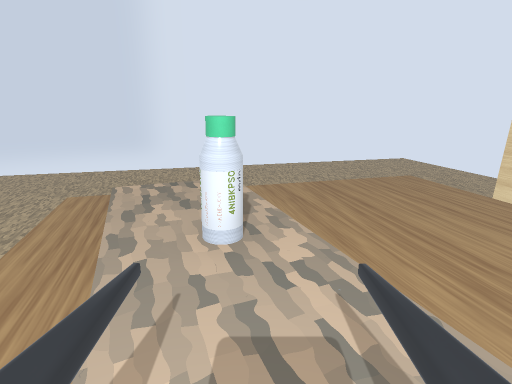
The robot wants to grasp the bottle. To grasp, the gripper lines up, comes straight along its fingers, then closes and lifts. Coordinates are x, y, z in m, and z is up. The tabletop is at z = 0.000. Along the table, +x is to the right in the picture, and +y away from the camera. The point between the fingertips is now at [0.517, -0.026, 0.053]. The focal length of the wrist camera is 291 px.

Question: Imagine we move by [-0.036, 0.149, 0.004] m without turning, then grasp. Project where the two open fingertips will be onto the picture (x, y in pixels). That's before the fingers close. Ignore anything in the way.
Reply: [160, 183] and [269, 184]

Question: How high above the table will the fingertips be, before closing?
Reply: 0.057 m

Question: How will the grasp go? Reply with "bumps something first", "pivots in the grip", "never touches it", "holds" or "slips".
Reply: holds
